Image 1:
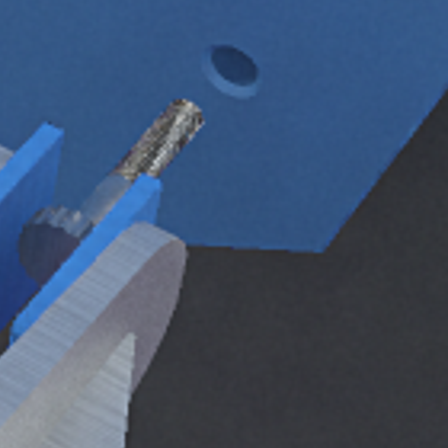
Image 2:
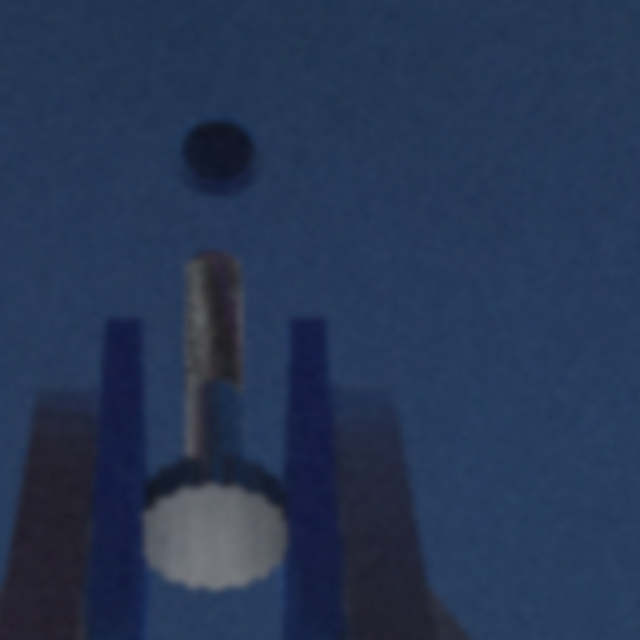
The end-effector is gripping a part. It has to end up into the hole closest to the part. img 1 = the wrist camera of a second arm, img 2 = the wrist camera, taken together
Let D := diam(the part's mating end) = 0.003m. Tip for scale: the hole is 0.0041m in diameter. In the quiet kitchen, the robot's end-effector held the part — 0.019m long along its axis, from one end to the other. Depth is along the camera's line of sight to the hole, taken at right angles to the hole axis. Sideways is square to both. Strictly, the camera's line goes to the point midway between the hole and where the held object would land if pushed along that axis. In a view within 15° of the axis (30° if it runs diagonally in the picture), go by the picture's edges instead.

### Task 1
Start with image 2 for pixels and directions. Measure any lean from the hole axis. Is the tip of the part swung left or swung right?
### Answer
It's swung left.
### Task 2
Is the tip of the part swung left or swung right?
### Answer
It's swung left.
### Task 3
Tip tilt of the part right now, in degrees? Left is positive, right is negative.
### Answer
+4°
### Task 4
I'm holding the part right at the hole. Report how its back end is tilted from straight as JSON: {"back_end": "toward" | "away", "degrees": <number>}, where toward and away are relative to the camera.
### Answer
{"back_end": "away", "degrees": 4}
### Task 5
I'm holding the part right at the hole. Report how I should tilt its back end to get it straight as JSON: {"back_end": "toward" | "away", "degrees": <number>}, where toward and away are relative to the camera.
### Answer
{"back_end": "toward", "degrees": 4}
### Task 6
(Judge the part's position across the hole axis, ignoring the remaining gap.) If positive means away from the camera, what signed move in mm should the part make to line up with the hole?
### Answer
-2.2 mm
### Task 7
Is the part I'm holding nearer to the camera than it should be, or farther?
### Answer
It's farther than it should be.
